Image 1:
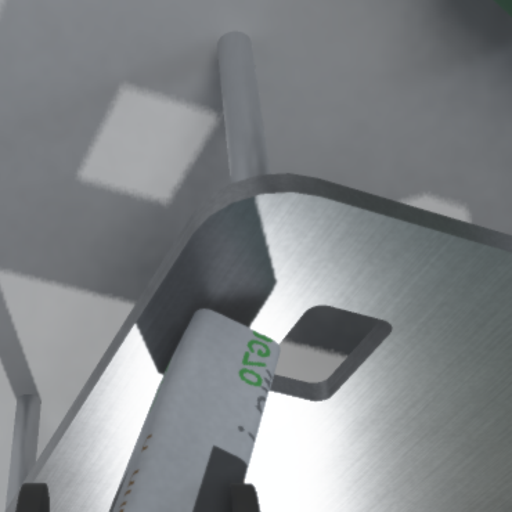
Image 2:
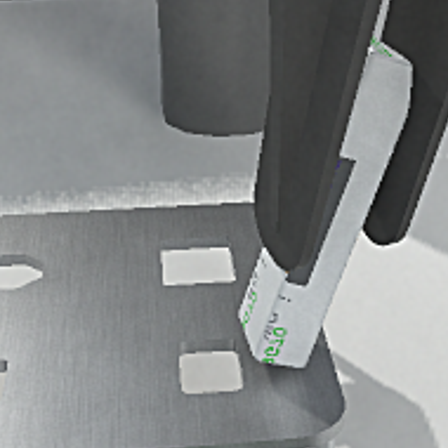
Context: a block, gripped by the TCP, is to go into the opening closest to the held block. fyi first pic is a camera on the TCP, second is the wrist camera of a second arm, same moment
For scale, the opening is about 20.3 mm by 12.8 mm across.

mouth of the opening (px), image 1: [319, 355]
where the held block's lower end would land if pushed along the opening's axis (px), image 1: [217, 351]
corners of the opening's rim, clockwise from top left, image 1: [313, 301], [398, 324], [324, 404], [244, 385]
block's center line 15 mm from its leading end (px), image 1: [188, 455]
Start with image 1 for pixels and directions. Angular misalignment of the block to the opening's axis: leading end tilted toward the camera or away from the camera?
away
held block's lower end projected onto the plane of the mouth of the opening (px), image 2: [270, 349]
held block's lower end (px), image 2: [270, 341]
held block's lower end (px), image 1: [218, 365]
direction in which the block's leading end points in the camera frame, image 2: [-0.34, 0.87, 0.36]
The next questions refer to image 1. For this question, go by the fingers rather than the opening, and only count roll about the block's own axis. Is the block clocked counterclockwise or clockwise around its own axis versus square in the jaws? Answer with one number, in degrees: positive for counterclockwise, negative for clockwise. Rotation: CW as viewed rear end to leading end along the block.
-17
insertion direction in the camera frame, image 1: [0.00, -0.64, 0.76]
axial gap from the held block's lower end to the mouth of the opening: 2.1 mm
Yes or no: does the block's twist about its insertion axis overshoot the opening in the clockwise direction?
No
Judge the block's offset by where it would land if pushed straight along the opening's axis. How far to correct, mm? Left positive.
-13.7 mm
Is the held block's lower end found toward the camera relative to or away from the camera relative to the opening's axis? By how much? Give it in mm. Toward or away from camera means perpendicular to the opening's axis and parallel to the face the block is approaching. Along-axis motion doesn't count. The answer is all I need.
3.1 mm toward
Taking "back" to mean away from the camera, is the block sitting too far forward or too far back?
too far forward
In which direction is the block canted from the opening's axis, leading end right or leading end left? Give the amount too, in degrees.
17° right
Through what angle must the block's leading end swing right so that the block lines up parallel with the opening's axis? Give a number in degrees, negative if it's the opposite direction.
-17
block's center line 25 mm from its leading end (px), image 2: [309, 241]
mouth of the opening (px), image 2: [210, 365]
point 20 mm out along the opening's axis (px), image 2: [207, 282]
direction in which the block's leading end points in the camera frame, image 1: [0.31, -0.52, 0.80]
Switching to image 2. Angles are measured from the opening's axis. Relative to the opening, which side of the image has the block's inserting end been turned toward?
Left
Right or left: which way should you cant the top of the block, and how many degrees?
Left, 19 degrees
